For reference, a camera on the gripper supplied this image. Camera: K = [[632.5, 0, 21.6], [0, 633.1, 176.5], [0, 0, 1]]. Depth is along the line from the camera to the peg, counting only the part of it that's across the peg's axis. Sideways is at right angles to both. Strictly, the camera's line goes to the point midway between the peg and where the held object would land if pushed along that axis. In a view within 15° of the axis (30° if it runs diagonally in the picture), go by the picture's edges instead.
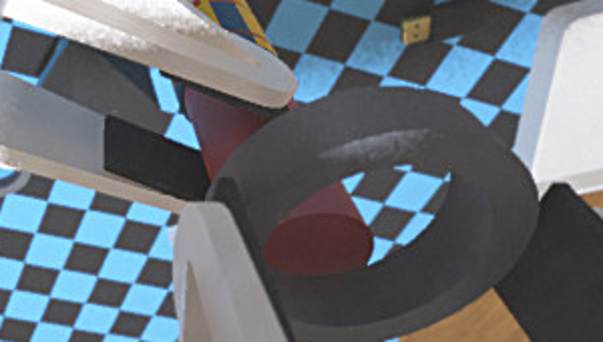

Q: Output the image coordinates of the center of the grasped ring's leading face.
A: [340, 204]
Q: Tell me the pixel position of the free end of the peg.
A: [307, 258]
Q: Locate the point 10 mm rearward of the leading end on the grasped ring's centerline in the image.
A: [368, 250]
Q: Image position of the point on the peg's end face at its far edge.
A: [325, 292]
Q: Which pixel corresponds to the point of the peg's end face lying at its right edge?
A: [372, 234]
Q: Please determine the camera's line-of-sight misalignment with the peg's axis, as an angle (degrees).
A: 52
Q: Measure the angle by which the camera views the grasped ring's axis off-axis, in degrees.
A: 47
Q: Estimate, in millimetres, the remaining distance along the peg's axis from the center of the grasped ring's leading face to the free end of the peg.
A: 1.9 mm
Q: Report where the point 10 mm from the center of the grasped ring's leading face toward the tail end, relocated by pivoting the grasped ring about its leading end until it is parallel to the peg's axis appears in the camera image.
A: [366, 253]
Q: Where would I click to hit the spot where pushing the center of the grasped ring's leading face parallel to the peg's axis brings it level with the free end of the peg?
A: [335, 196]
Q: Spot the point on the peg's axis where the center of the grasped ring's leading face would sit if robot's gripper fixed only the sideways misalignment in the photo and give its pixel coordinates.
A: [310, 267]
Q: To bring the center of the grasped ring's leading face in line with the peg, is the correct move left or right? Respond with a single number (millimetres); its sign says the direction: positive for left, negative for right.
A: 8.1
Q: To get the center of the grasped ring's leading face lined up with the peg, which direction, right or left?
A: left
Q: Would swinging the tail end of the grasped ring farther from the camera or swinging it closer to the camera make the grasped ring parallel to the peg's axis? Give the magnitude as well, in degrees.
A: 2° farther
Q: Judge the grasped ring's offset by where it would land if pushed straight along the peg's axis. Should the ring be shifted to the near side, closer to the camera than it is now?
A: No
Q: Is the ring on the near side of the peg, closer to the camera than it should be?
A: Yes
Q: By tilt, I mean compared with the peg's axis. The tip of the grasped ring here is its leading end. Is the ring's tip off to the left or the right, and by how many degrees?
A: The left, 2°
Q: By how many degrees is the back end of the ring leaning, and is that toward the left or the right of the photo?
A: 2°, toward the right.
